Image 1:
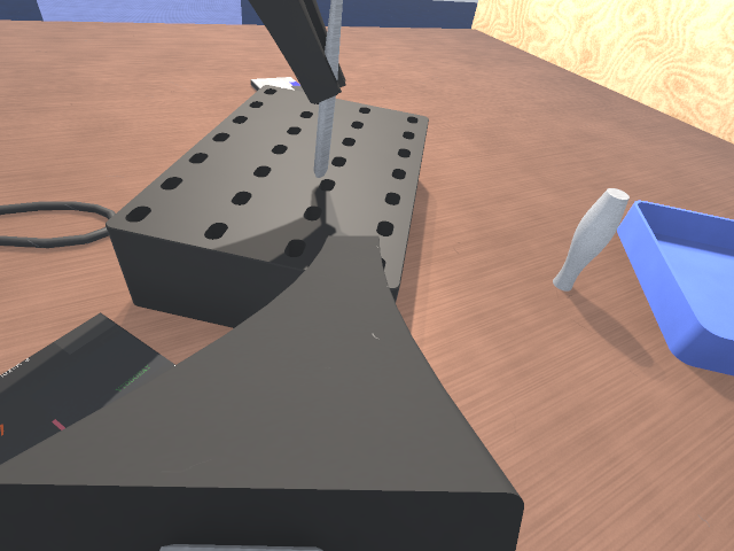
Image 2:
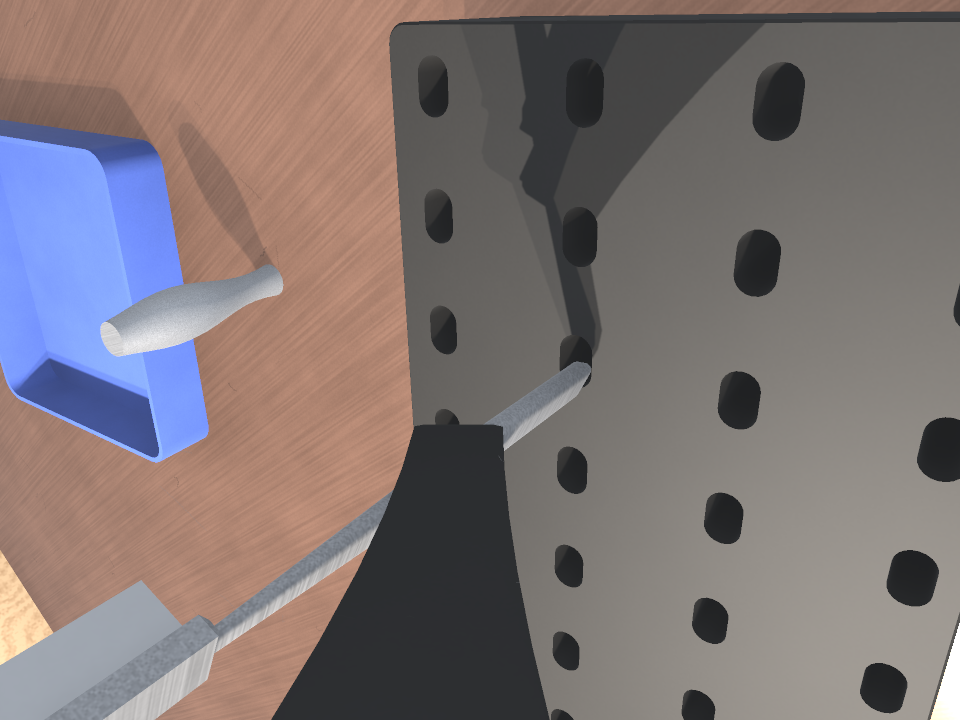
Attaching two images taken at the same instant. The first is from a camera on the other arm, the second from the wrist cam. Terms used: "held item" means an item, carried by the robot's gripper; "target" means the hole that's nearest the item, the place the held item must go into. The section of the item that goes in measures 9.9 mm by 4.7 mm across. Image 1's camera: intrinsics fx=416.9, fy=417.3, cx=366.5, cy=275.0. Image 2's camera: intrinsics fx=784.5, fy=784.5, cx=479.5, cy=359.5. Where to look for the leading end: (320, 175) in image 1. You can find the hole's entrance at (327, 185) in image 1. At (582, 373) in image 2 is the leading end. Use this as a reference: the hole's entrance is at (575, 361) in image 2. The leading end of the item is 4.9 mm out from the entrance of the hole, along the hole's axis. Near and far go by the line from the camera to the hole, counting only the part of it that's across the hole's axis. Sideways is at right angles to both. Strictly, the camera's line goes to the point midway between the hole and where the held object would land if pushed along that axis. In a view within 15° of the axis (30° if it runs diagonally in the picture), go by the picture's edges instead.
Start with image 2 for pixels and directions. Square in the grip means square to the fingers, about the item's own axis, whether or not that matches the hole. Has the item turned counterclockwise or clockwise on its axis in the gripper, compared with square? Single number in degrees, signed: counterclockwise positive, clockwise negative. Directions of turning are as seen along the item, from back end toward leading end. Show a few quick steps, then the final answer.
Across its leading end, its midline runs from (578, 370) to (587, 377)
Square in the fingers, that would run from (577, 372) to (588, 375)
So it's rolled about 25° clockwise
Final answer: -25

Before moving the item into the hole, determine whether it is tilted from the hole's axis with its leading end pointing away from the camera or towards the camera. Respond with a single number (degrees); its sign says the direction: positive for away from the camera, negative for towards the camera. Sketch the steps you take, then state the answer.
If it were straight, the item would be seen about 36° from end-on
It's seen about 36° from end-on
Its back end leans 36 - 36 = 0°
Final answer: 0

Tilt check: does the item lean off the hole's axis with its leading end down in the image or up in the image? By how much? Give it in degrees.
2 degrees down

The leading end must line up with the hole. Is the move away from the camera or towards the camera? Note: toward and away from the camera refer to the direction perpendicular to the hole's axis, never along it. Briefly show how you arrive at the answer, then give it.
Image 2: leading end at (582, 373), hole at (575, 361)
Image 1: leading end at (320, 175), hole at (327, 185)
Let g be the gap along the axis, d the offset away from image 2's camera, and s the offset downward in image 2
s ≈ 3.2 mm
In image 2 it looks 0.4 mm out along the axis: 0.58 g + 0.82 d - 0.01 s = 0.4
In image 1 it looks 4.7 mm out along the axis: 0.86 g + 0.29 d + 0.42 s = 4.7
Solving: g = 4.9 mm, d = -2.9 mm
Final answer: Away

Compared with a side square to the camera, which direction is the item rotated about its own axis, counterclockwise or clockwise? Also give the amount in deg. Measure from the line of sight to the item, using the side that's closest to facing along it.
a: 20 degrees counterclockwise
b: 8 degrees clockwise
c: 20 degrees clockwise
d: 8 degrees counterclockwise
a

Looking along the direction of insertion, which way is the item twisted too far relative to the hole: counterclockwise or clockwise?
clockwise

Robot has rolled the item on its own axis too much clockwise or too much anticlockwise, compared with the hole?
clockwise
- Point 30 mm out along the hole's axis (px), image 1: (330, 135)
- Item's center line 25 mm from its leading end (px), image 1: (324, 134)
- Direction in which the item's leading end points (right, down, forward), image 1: [-0.16, 0.71, 0.68]
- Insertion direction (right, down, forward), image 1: [-0.13, 0.73, 0.67]
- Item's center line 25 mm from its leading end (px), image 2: (524, 415)
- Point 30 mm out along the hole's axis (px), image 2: (509, 413)
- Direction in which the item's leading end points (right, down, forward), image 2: [0.58, -0.34, 0.74]
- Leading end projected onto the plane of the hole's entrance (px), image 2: (592, 365)
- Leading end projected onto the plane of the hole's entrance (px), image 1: (319, 183)
